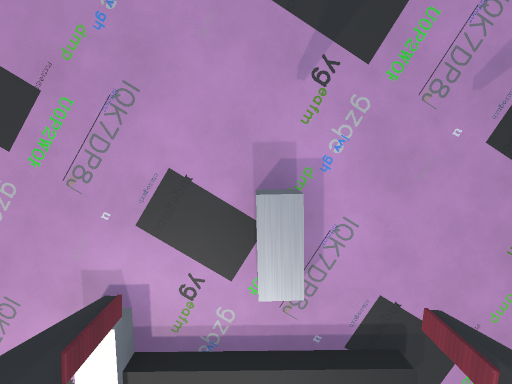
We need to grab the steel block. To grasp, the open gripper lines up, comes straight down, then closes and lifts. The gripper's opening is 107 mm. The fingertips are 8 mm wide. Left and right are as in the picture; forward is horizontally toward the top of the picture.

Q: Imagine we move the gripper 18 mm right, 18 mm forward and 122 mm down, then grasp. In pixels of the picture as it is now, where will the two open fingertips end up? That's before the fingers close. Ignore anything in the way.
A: (215, 202) and (357, 209)

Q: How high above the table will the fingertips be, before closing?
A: 12 mm

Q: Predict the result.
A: It's held firmly, and lifts cleanly.

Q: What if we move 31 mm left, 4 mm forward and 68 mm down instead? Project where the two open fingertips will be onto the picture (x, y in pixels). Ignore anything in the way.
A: (118, 241) and (304, 249)

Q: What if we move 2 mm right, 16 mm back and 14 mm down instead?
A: (145, 326) and (407, 338)

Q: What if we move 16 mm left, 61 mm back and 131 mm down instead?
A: (176, 298) and (307, 304)

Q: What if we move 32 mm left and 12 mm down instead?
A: (53, 291) and (325, 303)
